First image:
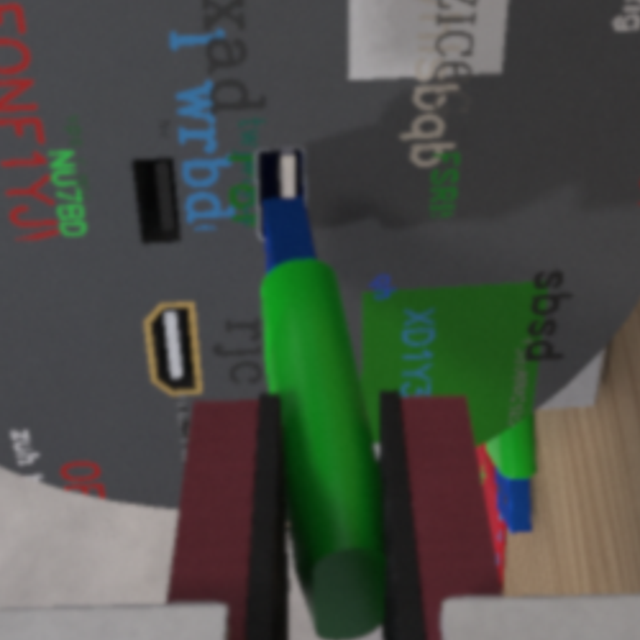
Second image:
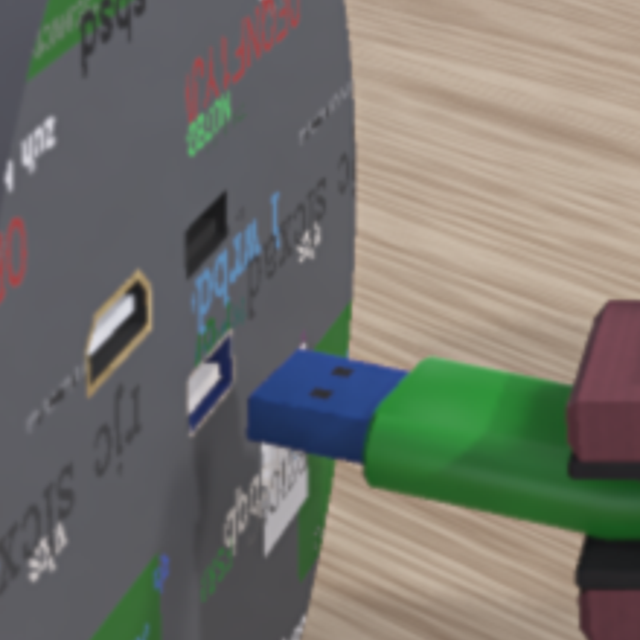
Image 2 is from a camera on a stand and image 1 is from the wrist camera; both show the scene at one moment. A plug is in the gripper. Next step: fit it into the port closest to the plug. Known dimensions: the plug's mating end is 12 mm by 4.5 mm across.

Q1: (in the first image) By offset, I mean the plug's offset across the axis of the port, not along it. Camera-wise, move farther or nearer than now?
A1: Nearer
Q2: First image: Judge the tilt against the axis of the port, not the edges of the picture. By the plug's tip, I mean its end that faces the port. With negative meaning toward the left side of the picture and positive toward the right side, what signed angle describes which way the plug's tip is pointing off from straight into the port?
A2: -4.2°
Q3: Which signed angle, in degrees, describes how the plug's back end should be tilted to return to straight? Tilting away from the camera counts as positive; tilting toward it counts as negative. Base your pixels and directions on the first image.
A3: -5.4°
